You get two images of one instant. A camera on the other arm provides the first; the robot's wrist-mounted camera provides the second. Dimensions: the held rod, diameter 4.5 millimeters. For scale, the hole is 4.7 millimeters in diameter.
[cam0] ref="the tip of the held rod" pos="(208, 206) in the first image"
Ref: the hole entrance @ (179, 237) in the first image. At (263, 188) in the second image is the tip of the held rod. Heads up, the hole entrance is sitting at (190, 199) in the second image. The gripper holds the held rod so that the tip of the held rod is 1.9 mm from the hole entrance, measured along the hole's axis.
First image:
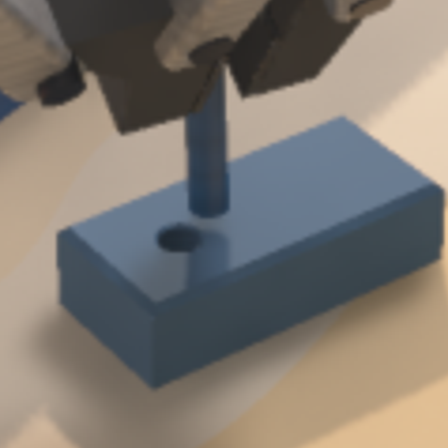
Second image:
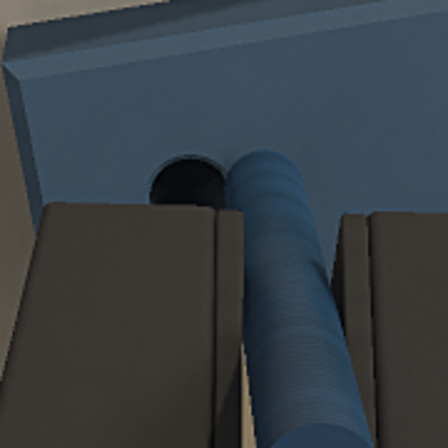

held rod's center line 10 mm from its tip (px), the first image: (205, 125)
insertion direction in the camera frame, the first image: [-0.01, 0.91, 0.41]
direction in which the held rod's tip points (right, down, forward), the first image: [0.03, 0.92, 0.39]
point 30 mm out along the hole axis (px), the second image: (219, 412)
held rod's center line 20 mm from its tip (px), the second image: (285, 302)
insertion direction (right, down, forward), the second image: [-0.05, -0.38, 0.92]
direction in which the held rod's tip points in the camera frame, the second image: [-0.02, -0.35, 0.94]
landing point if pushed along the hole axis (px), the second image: (261, 178)
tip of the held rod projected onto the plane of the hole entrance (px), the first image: (208, 221)

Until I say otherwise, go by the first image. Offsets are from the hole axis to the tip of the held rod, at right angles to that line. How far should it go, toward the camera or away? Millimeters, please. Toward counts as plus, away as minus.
+3 mm

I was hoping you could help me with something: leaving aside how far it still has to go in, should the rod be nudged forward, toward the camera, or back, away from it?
forward

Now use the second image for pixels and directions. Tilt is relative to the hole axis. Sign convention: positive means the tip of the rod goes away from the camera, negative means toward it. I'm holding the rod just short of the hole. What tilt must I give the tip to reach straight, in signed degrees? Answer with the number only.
-2

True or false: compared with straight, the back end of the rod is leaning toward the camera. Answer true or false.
true
